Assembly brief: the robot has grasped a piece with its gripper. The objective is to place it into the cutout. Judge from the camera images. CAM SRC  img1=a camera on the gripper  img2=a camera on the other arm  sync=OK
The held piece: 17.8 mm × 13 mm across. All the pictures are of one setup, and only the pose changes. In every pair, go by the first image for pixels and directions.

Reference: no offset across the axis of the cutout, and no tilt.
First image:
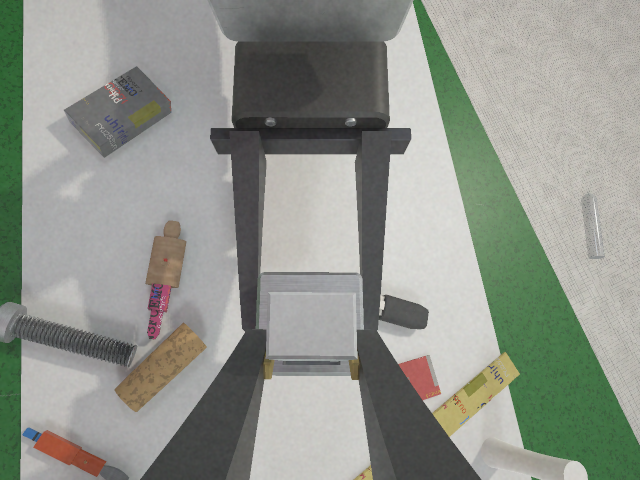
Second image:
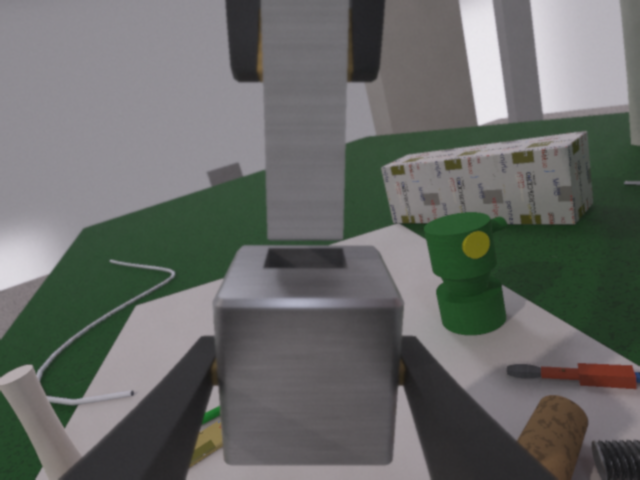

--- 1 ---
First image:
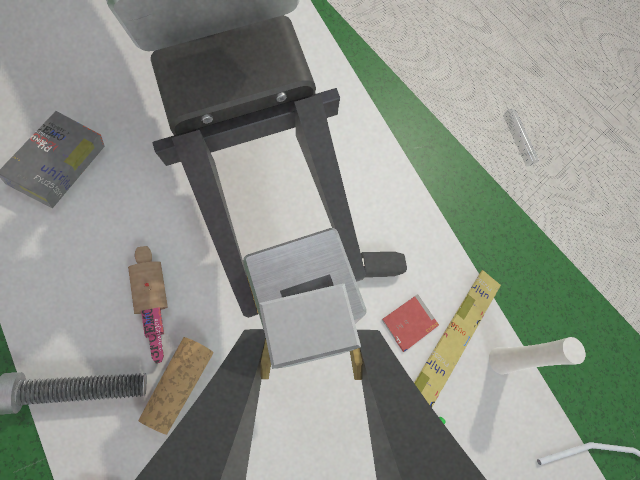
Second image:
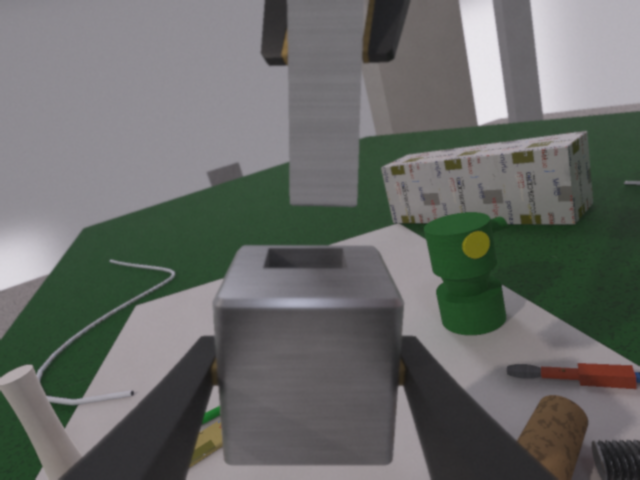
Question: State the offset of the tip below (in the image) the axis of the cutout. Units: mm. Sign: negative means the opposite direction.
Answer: +15.2

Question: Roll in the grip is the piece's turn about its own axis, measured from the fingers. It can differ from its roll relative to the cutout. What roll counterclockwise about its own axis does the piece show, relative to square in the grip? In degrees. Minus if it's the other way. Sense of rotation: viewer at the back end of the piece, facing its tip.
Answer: +13

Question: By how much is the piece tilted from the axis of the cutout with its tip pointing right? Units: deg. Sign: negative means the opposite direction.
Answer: 0
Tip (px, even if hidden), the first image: (310, 341)
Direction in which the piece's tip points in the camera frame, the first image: [0.01, 0.28, 0.96]

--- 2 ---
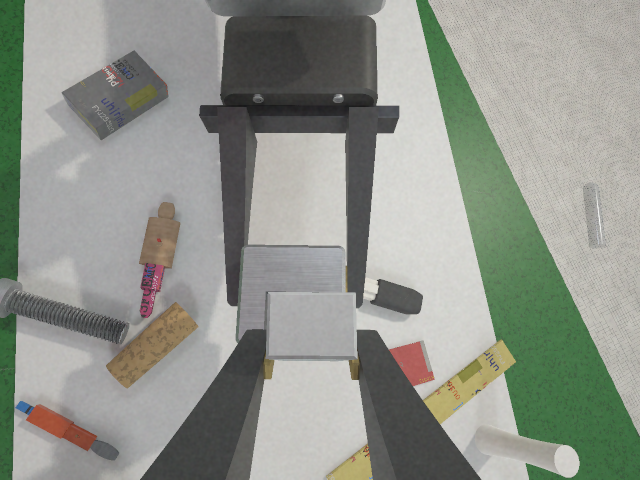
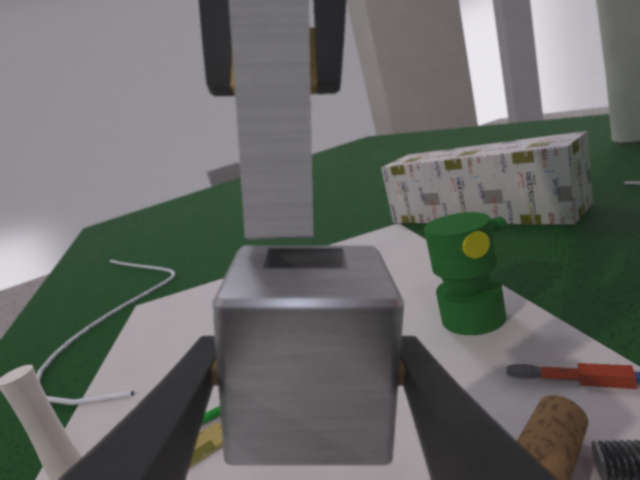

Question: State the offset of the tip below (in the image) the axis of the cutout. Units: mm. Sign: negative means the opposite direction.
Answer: +10.0

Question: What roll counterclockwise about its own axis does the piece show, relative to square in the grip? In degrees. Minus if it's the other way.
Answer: 0

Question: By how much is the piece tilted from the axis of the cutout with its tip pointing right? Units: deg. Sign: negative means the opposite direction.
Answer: -1
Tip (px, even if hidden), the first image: (311, 341)
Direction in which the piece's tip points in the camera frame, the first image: [0.01, 0.28, 0.96]

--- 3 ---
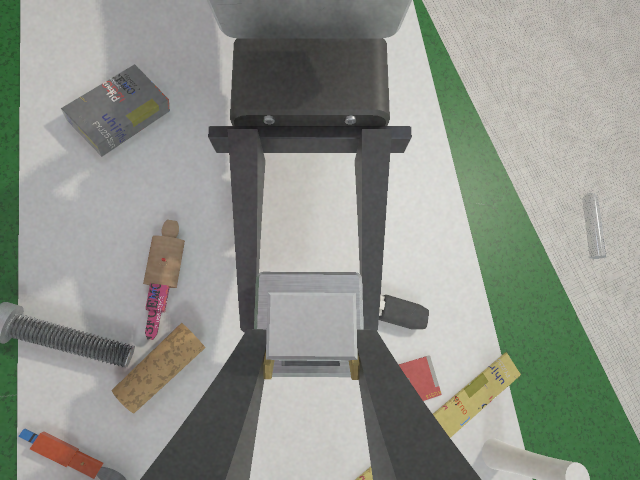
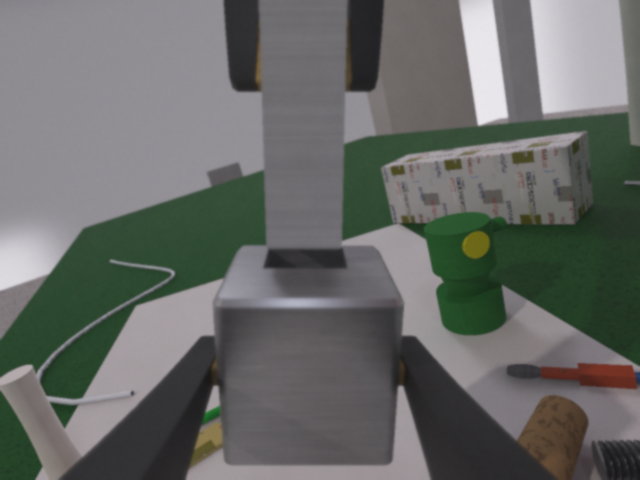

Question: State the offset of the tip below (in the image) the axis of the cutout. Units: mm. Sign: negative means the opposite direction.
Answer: -0.5

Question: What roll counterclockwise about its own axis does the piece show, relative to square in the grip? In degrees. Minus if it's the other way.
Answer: 0

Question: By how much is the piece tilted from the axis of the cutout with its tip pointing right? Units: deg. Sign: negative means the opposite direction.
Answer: 0
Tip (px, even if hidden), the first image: (311, 341)
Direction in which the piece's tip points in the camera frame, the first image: [0.01, 0.28, 0.96]

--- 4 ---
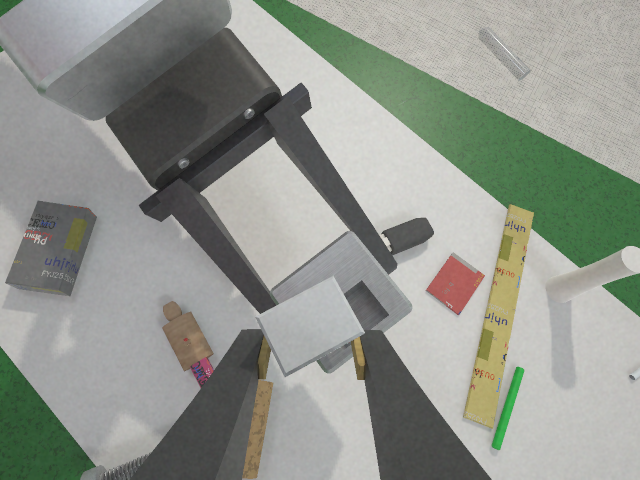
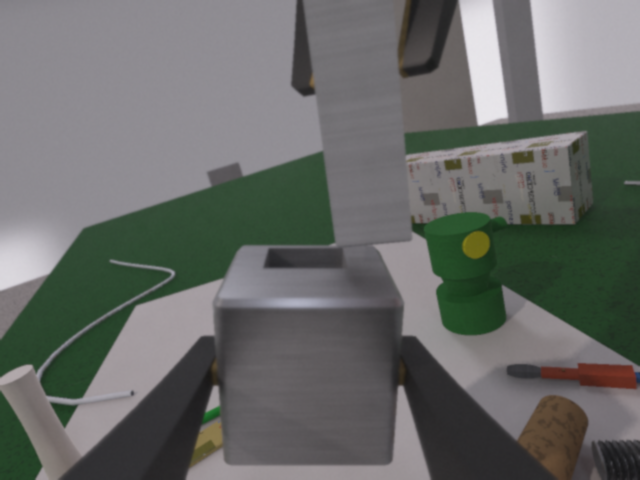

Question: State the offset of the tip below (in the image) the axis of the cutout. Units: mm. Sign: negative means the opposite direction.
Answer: +9.1

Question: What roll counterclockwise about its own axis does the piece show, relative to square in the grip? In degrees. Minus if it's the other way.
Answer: +28

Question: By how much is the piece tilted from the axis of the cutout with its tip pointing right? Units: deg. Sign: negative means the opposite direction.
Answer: -7
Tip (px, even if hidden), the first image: (310, 341)
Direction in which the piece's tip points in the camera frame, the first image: [0.01, 0.28, 0.96]

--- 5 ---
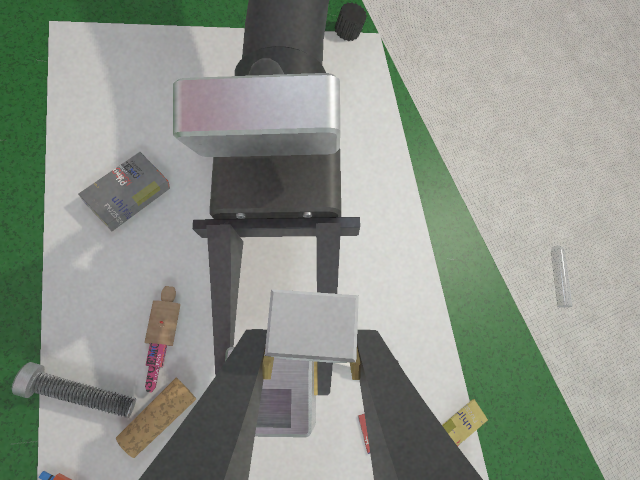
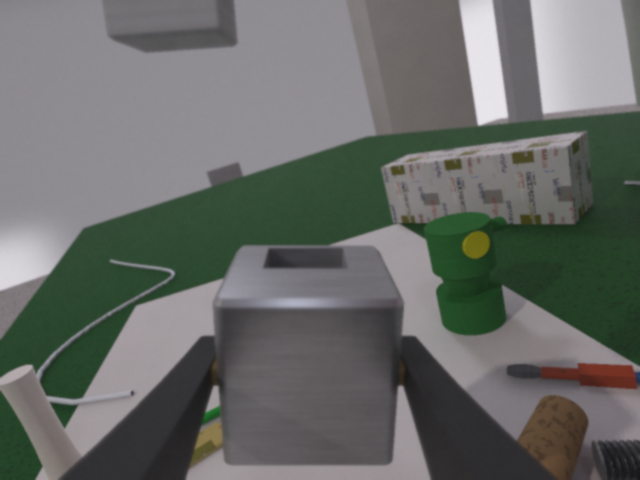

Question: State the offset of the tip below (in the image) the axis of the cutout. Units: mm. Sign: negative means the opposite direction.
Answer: -23.6

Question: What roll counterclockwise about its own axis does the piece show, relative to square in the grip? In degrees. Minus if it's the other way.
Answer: -4

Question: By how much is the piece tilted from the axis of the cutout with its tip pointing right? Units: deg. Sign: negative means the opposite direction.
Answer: -3
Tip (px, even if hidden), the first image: (312, 341)
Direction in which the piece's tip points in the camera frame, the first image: [0.01, 0.28, 0.96]
